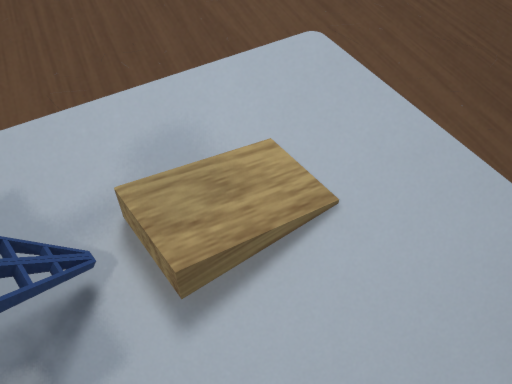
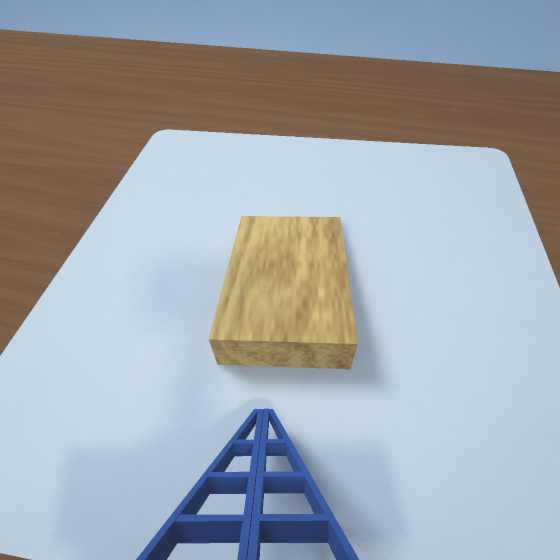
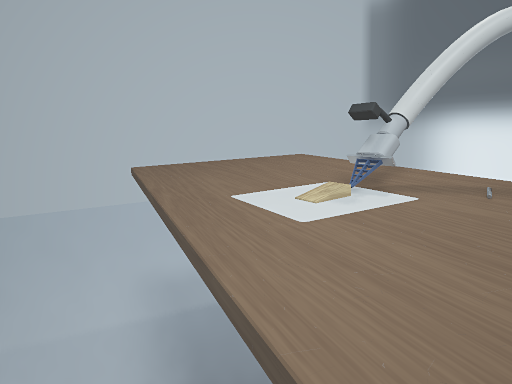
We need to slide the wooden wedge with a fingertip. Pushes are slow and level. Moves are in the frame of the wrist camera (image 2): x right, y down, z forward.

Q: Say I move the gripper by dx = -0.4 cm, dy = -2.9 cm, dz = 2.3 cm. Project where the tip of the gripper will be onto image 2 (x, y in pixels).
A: (256, 327)

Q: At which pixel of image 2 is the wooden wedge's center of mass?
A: (286, 292)

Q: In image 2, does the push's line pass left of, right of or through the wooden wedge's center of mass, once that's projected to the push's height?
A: Left of it

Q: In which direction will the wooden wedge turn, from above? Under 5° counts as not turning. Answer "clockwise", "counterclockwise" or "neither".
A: clockwise

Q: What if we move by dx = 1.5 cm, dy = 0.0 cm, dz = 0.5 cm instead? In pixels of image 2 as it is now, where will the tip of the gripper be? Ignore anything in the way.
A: (302, 408)

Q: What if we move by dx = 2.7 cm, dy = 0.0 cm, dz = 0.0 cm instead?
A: (337, 413)

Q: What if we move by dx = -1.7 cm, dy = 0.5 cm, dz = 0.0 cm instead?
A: (217, 426)
